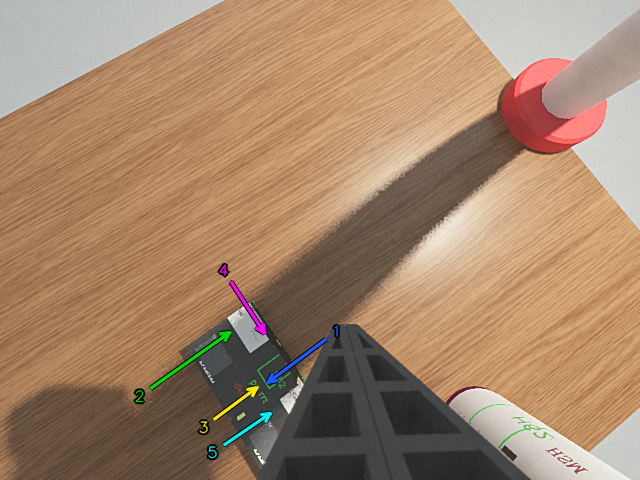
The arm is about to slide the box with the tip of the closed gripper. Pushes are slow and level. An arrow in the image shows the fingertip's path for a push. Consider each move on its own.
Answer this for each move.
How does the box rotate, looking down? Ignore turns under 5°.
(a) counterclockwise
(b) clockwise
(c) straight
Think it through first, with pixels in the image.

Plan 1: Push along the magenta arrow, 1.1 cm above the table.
Center of mass: [262, 386]
Path: [231, 282] to [264, 332]
Looking along the push, its line passes 2.4 cm left of the center of mass.
Pushing on the left turns it clockwise.
Answer: b

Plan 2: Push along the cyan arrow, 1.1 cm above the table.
Center of mass: [262, 386]
Path: [224, 444] to [270, 413]
Looking along the push, its line passes 2.1 cm right of the center of mass.
Pushing on the right turns it counterclockwise.
Answer: a
